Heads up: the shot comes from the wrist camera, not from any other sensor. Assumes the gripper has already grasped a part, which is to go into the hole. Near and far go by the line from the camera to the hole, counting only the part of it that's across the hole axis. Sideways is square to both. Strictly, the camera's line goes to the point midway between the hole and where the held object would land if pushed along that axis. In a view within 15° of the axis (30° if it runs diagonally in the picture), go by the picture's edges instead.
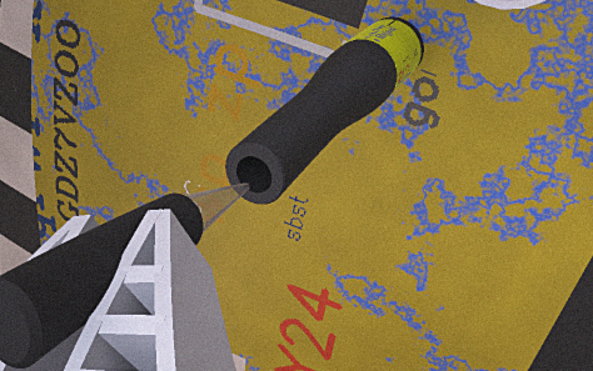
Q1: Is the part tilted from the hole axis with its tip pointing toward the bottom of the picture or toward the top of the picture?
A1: down
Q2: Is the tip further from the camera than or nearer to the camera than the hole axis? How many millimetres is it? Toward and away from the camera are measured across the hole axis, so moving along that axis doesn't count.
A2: 1.7 mm nearer
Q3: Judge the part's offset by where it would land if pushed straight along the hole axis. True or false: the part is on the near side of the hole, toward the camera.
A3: True
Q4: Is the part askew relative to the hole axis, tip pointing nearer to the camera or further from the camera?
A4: further
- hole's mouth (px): (253, 174)
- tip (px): (246, 186)
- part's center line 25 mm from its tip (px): (195, 213)
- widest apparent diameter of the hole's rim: 40 px
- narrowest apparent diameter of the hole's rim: 31 px
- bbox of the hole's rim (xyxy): [236, 156, 271, 193]
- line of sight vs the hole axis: 40 degrees
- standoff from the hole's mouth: 6.3 mm
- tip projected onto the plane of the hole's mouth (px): (260, 172)
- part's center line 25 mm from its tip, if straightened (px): (181, 255)
